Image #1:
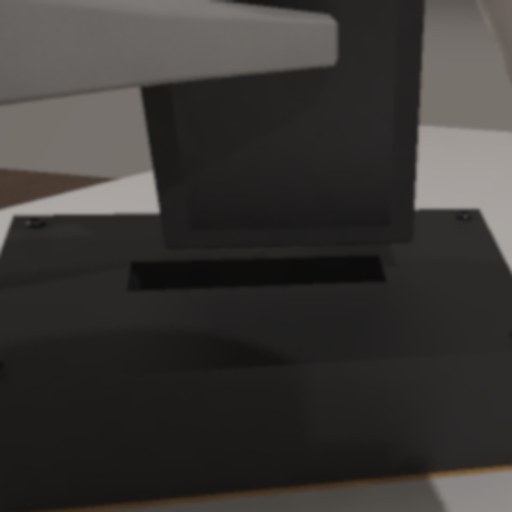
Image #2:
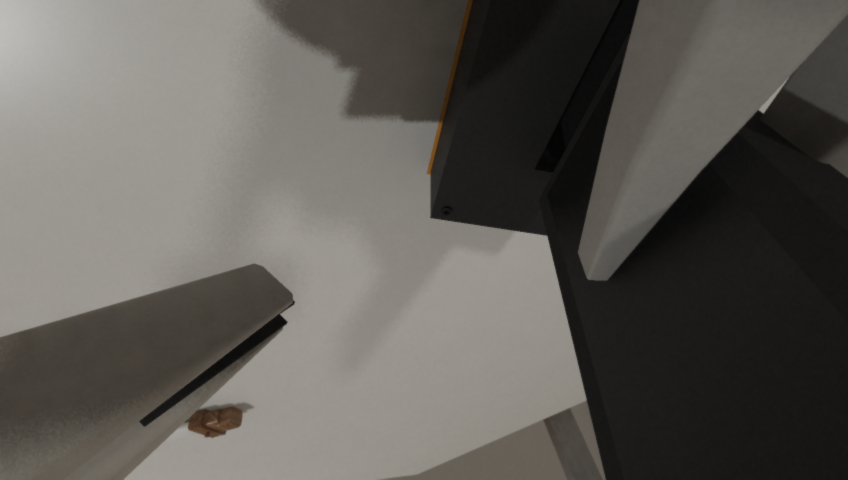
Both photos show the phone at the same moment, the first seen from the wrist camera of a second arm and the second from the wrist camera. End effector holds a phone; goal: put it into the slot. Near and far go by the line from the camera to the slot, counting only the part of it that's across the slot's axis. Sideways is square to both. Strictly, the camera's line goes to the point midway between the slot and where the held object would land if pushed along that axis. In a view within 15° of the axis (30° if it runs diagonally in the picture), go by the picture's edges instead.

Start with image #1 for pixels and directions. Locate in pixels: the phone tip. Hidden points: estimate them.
(292, 236)

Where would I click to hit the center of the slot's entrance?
(260, 272)

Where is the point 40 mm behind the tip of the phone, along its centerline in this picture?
(282, 54)

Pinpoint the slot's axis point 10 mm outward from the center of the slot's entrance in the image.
(257, 231)

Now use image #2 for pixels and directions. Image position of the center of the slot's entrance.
(593, 97)

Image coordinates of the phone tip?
(591, 133)

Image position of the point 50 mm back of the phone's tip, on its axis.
(657, 262)

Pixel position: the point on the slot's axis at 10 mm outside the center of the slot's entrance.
(605, 112)

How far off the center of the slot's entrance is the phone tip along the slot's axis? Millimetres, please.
8.4 mm

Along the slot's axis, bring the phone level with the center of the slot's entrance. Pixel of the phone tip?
(582, 120)

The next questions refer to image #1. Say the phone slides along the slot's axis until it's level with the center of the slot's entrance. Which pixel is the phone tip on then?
(294, 269)

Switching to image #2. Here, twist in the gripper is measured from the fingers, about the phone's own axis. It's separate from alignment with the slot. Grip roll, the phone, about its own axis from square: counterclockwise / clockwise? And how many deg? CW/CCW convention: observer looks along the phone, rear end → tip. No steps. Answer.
clockwise, 8°

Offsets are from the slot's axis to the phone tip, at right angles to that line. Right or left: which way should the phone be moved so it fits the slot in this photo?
right

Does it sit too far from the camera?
Yes.

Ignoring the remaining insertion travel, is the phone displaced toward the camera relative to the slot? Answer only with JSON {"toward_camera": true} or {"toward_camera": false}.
{"toward_camera": false}

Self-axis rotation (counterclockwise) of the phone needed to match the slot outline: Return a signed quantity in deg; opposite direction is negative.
-1

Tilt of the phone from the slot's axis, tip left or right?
right

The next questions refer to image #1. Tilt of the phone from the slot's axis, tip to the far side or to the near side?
far side
